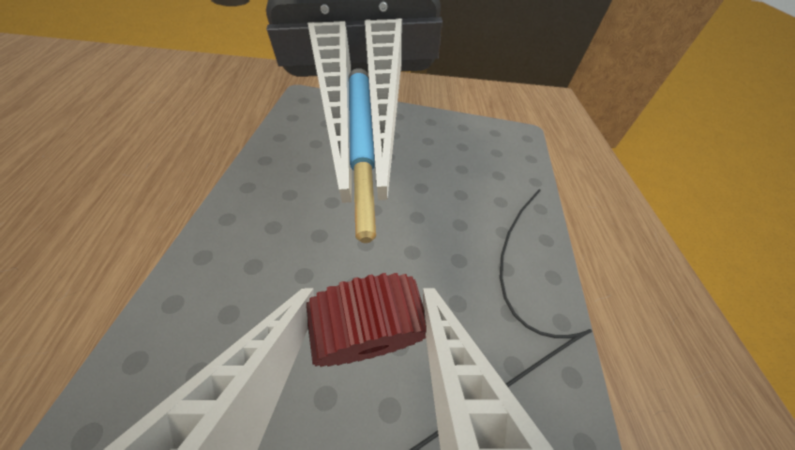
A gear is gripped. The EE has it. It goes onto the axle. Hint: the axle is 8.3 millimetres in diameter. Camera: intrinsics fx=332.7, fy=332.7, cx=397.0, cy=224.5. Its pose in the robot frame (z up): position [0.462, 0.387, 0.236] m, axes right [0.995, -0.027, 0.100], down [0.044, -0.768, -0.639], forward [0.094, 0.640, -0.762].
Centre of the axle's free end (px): [366, 240]
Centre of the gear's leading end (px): [362, 295]
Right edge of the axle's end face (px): [372, 240]
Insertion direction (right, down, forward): [-0.09, -0.83, 0.55]
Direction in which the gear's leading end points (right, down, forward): [-0.25, -0.85, 0.46]
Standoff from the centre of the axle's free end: 21.4 mm
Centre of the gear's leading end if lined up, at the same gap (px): [368, 291]
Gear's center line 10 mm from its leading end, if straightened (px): [363, 323]
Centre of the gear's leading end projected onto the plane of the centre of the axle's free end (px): [360, 244]

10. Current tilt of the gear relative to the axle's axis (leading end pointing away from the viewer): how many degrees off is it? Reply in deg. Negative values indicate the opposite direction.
-4

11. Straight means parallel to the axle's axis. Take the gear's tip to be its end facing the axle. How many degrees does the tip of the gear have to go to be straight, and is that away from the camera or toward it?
4°, away from the camera

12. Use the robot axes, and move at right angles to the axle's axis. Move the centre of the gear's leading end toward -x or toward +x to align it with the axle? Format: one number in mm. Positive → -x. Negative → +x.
-2.0

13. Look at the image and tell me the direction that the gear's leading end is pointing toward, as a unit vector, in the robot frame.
[-0.24, 0.95, 0.17]

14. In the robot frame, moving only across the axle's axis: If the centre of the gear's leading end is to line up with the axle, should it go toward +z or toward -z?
+z

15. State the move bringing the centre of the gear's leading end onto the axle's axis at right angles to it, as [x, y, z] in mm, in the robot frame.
[2.0, -0.2, 3.5]

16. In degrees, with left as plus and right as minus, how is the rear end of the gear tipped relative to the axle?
-10°

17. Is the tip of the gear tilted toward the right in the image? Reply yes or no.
no

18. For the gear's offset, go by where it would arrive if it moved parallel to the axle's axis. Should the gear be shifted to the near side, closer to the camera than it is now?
Yes

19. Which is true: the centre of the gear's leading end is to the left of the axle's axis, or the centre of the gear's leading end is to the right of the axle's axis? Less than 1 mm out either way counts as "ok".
Left
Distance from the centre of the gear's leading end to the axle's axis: 4.0 mm
